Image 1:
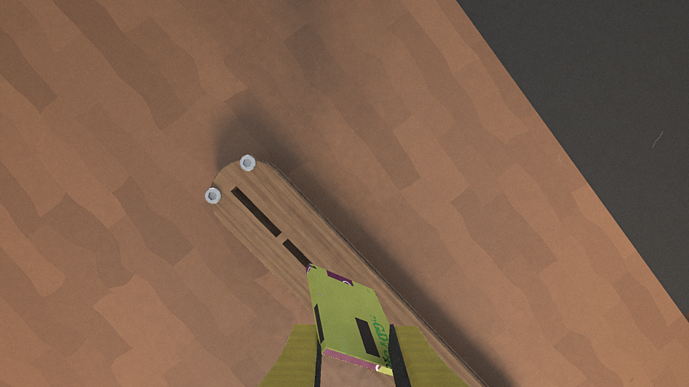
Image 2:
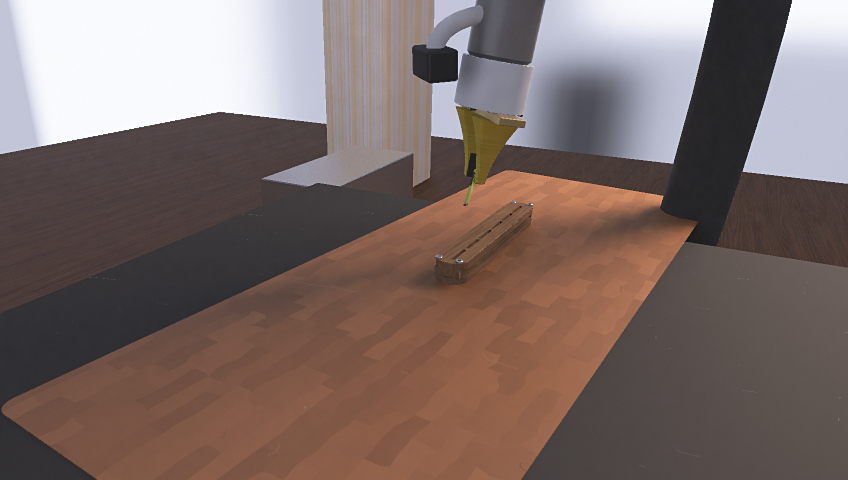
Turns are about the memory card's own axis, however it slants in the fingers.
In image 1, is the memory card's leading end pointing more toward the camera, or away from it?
away
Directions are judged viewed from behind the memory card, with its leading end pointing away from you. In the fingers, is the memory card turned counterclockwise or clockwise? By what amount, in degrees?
clockwise, 31 degrees
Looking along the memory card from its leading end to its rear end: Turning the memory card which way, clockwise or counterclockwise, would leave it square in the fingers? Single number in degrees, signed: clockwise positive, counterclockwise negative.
31
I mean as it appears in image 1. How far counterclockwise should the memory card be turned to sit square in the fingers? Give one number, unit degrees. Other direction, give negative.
31
